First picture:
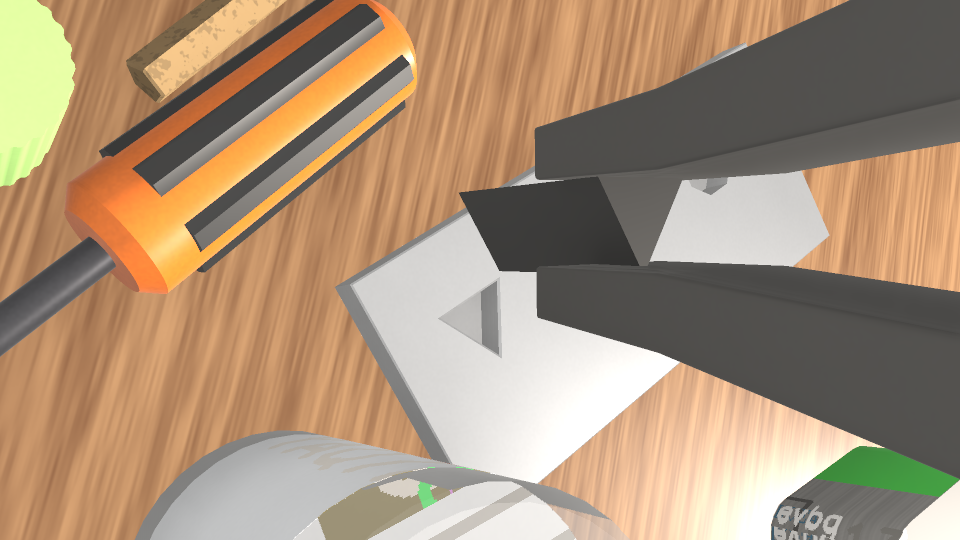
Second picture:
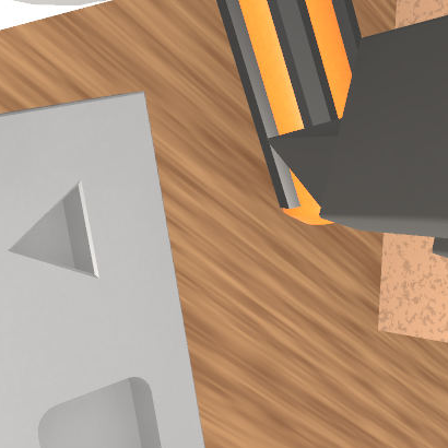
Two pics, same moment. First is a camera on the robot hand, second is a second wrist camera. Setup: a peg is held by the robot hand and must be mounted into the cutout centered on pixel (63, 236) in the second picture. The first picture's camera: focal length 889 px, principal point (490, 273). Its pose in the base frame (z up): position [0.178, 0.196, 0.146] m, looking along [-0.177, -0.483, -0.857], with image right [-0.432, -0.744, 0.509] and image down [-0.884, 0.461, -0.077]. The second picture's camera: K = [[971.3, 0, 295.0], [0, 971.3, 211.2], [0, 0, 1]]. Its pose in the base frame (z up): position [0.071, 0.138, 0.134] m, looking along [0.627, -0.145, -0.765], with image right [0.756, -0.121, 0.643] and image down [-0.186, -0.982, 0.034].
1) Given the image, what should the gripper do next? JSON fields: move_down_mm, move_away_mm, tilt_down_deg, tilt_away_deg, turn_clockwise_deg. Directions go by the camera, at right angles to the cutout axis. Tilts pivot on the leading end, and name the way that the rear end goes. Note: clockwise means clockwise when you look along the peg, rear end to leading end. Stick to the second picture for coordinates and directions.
{"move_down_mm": 13.7, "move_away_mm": -18.6, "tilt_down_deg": 0, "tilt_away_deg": 6, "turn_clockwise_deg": -27}
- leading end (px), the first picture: (498, 218)
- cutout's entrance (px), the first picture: (480, 317)
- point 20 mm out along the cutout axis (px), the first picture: (535, 314)
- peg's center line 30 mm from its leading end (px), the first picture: (628, 210)
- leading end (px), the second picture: (311, 155)
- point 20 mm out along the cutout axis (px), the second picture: (128, 243)
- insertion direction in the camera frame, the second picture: [-0.64, -0.03, 0.77]
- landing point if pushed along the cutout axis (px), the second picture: (166, 157)
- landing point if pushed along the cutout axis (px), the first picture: (395, 244)
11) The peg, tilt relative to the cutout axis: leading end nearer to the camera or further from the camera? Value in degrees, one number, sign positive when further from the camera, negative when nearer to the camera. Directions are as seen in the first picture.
-1
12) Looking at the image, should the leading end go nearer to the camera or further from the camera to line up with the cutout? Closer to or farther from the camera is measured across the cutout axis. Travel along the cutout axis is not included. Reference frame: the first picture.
further
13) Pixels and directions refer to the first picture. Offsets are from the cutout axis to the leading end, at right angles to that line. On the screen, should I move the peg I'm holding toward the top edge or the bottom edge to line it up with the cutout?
bottom
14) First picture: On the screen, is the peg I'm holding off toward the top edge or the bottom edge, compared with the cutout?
top
